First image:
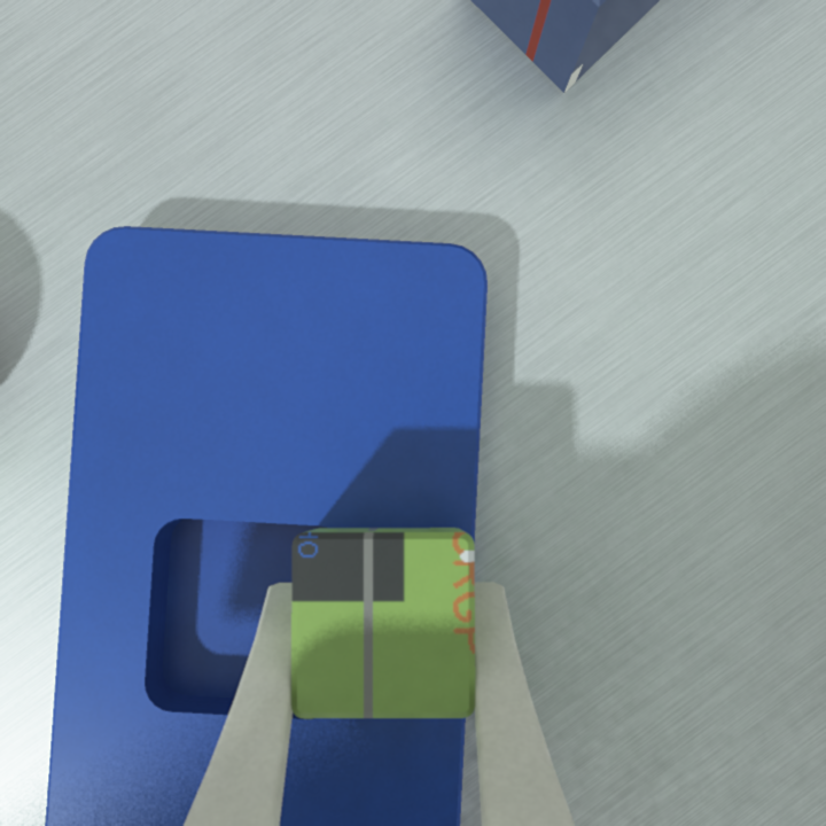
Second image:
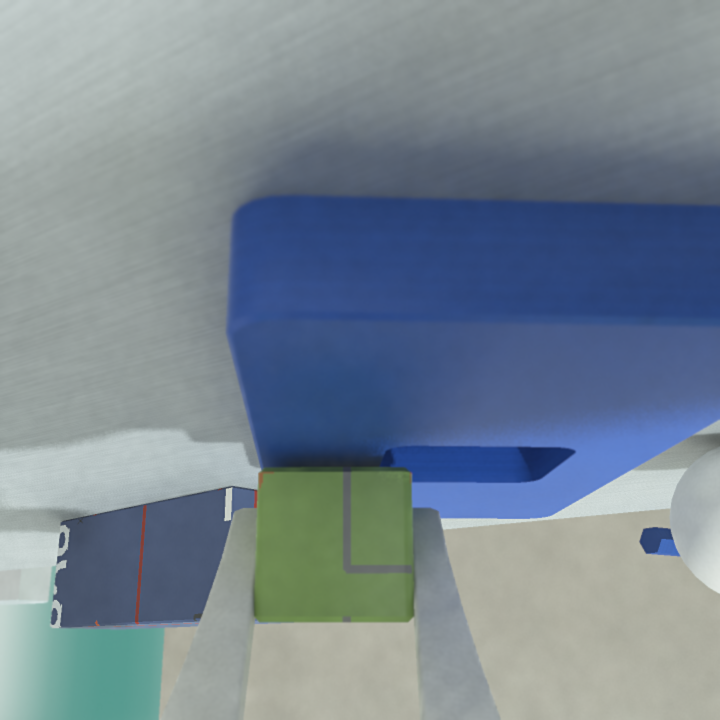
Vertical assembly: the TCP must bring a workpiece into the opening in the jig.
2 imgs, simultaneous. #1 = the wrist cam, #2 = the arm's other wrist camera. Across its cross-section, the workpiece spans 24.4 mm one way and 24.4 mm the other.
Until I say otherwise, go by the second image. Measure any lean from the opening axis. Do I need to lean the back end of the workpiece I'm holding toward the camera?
Yes.
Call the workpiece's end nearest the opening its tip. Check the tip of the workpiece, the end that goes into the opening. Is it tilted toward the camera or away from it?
Toward the camera
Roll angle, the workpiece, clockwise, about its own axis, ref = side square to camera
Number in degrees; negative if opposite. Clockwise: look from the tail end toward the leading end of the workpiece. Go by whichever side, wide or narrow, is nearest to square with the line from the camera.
-2
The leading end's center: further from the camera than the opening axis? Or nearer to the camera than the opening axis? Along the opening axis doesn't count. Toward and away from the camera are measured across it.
further
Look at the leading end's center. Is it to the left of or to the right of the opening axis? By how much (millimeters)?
22.5 mm left
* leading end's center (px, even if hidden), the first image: [387, 607]
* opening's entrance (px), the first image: [245, 618]
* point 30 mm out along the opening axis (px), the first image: [205, 654]
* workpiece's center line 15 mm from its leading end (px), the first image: [384, 618]
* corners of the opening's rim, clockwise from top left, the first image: [155, 516], [346, 527], [335, 721], [142, 710]
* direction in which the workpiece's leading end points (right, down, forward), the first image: [0.00, 0.09, 1.00]
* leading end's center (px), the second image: [336, 477]
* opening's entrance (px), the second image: [469, 466]
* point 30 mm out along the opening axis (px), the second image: [476, 653]
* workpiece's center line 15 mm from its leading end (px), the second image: [336, 568]
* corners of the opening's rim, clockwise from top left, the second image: [387, 445], [583, 447], [535, 483], [373, 481]
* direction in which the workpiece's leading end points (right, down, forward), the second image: [0.00, -0.96, 0.28]
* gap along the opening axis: 1.6 mm
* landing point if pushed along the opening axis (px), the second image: [336, 468]
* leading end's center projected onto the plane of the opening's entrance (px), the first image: [387, 605]
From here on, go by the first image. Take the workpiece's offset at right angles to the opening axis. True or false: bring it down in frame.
True
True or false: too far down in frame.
False
